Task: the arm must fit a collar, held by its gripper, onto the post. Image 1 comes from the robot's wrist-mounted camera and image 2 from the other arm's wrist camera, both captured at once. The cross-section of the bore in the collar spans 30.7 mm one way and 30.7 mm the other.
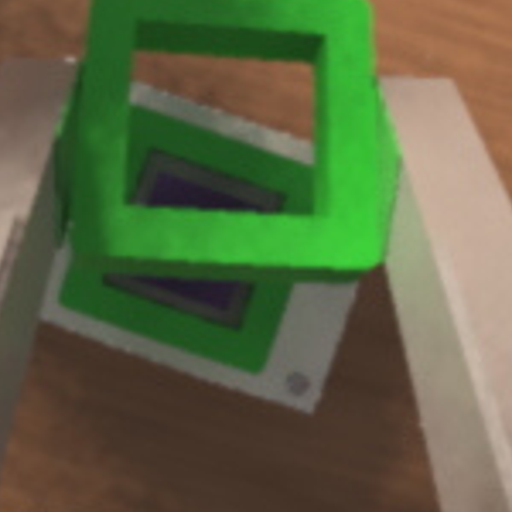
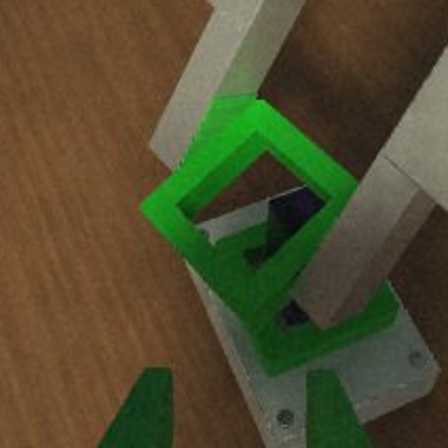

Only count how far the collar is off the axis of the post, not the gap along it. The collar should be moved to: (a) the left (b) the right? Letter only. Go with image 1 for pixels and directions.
a

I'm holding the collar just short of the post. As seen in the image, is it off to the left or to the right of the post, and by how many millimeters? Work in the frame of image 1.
To the right, 5 mm

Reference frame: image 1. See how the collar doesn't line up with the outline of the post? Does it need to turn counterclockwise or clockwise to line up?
clockwise

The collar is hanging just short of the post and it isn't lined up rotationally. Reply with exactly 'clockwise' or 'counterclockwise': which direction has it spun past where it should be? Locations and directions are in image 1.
counterclockwise

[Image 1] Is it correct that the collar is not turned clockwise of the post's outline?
Yes

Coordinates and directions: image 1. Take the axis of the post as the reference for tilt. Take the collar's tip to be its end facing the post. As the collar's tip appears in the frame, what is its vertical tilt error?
Tip tilted down

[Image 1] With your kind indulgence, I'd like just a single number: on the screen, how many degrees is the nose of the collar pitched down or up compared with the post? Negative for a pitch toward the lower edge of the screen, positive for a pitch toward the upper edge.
-15.4°

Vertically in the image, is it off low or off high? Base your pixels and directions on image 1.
High

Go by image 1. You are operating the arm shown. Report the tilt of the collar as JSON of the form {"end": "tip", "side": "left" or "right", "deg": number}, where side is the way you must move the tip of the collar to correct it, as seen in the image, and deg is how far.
{"end": "tip", "side": "right", "deg": 5.1}

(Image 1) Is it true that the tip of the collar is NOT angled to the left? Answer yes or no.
no
